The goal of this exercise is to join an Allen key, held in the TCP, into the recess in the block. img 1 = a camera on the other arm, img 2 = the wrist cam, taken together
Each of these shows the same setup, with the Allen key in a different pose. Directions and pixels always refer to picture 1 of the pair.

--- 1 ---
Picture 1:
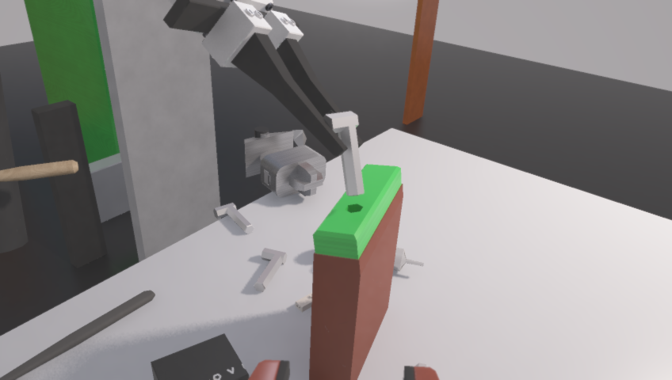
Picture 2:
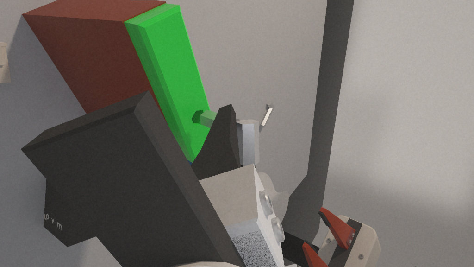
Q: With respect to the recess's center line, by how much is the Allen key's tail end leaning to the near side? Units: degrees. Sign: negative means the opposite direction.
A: -18

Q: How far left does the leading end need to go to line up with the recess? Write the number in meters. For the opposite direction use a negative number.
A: 0.0013

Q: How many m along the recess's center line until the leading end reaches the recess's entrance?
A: 0.0072 m

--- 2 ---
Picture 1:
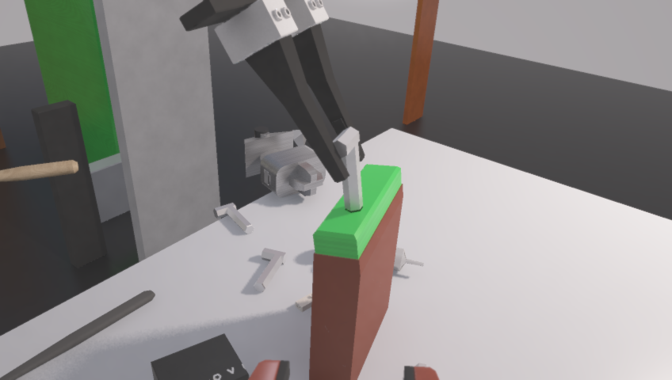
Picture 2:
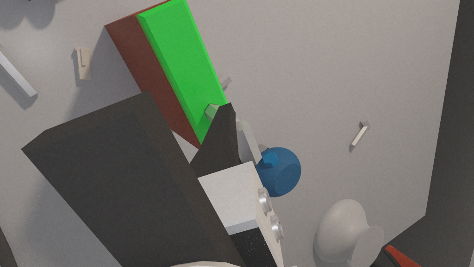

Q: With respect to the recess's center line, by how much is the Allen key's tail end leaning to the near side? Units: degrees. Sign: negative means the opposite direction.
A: 0

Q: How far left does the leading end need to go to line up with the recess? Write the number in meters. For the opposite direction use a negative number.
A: 0.0000

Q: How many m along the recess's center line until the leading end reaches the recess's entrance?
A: 0.0006 m

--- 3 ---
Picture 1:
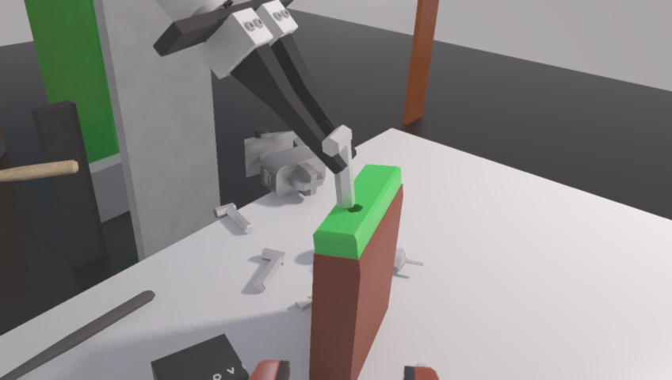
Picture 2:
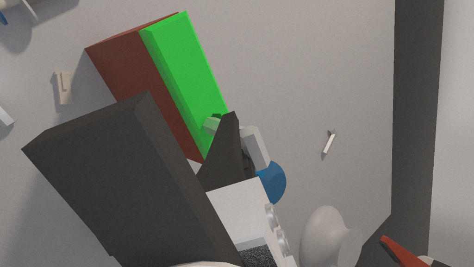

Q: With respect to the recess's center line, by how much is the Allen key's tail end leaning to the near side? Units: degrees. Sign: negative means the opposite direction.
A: -1

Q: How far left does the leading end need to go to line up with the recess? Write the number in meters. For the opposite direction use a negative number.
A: -0.0039

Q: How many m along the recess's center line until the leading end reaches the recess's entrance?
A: 0.0009 m

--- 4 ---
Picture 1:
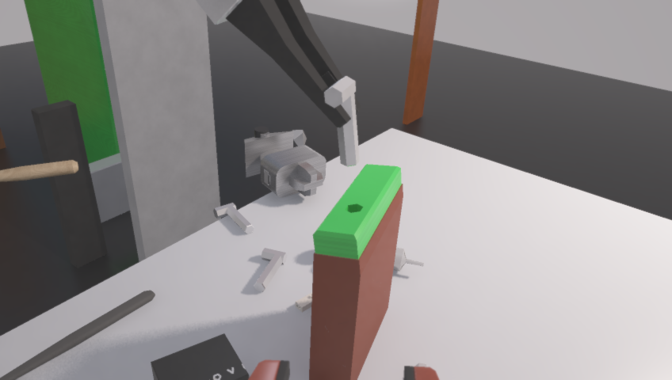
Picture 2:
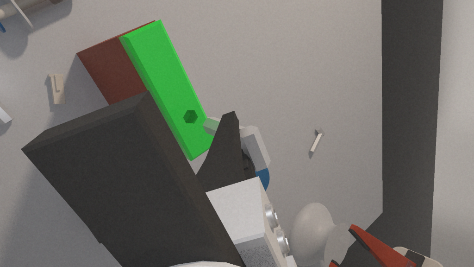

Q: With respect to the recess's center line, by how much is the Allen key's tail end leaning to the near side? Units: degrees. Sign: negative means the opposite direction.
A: 0

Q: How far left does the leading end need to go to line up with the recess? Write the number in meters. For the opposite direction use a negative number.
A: 0.0000

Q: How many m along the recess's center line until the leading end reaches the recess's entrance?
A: 0.0263 m
